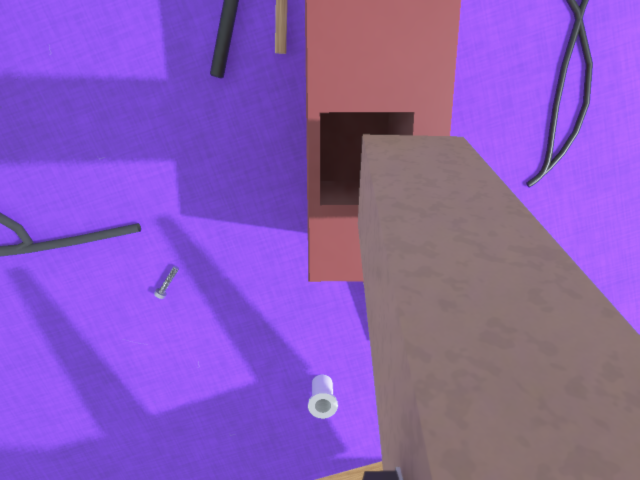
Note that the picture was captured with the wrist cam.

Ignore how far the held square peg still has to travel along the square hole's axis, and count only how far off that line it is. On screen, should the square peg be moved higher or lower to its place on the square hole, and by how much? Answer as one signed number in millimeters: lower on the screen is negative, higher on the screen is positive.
+7.3 mm
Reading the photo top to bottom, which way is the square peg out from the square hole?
Toward the bottom
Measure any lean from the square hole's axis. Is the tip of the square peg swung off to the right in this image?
Yes.
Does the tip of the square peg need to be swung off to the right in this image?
No.
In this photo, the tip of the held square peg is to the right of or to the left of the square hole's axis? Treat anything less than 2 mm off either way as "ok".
right
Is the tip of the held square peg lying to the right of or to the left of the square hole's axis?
right
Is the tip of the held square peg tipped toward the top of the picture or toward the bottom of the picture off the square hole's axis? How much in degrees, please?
up, 12 degrees
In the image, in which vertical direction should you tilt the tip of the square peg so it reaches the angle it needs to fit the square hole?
Down
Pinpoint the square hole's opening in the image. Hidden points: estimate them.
(365,159)
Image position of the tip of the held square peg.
(407,182)
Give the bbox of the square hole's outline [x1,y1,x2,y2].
[319, 111, 414, 205]
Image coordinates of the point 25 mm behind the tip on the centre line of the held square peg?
(418,209)
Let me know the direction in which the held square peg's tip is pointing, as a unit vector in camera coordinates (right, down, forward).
[0.03, -0.49, 0.87]
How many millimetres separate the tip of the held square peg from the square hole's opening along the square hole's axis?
Hard to tell when looking along the axis: about 1 to 21 mm. A side view would settle it.
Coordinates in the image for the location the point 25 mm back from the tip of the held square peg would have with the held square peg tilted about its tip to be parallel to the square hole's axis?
(422,194)
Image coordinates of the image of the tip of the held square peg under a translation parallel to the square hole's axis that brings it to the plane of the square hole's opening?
(401,177)
